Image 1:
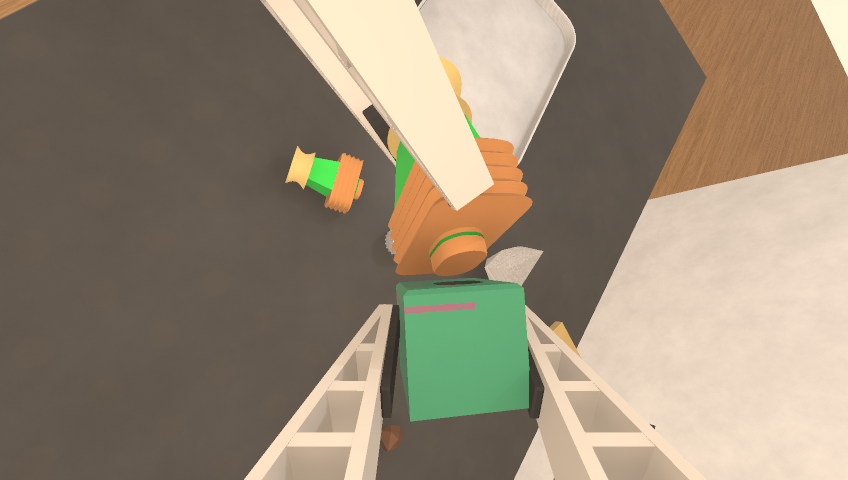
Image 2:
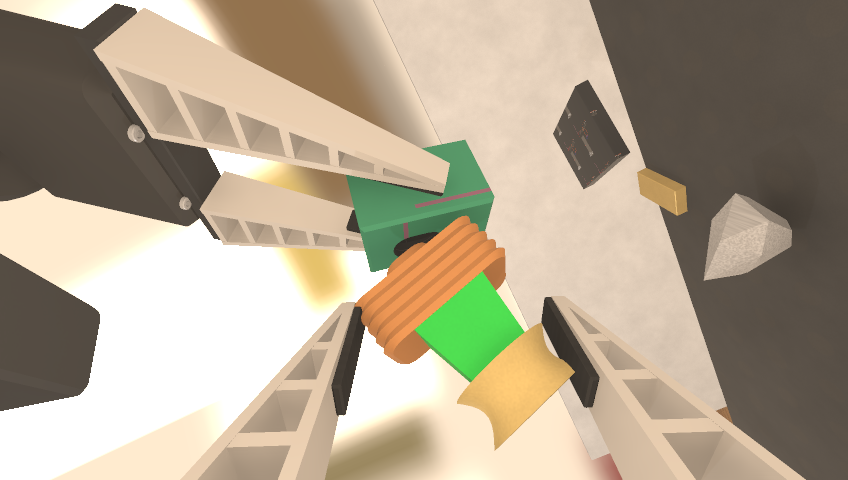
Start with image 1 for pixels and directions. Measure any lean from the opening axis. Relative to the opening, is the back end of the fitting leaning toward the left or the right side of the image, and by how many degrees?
Toward the left side, 9.2 degrees
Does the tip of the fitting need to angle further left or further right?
Further left
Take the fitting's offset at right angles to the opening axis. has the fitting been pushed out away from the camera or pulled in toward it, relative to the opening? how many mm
pulled in toward the camera, 5 mm
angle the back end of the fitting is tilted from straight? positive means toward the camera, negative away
-19.6°
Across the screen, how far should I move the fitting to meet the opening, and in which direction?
1 mm to the left
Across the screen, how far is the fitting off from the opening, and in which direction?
1 mm to the right
